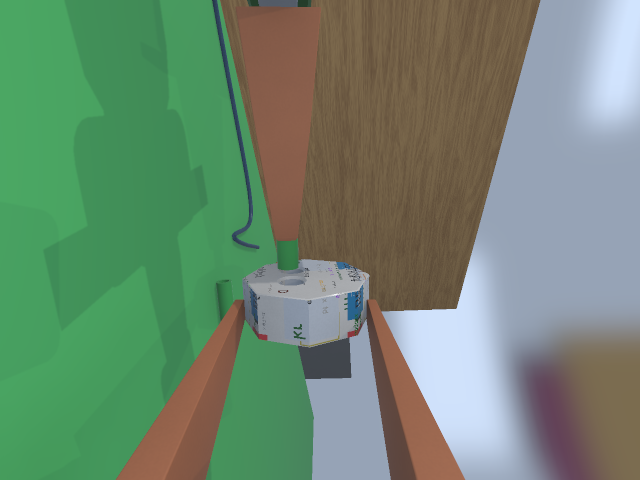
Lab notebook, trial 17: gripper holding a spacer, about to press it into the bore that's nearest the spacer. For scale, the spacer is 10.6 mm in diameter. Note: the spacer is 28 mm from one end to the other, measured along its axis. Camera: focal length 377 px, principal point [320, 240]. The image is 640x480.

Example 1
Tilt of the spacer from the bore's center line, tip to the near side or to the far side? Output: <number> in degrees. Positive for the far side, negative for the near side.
0

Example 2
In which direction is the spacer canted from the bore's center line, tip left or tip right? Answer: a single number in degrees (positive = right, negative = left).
0
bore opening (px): [292, 269]
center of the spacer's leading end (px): [288, 267]
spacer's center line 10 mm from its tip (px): [287, 247]
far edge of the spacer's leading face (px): [288, 264]
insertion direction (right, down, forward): [0.01, 0.98, 0.22]
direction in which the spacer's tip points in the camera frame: [0.01, 0.98, 0.22]
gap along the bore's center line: 1 mm
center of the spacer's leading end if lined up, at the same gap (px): [292, 266]
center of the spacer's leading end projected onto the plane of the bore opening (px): [288, 269]
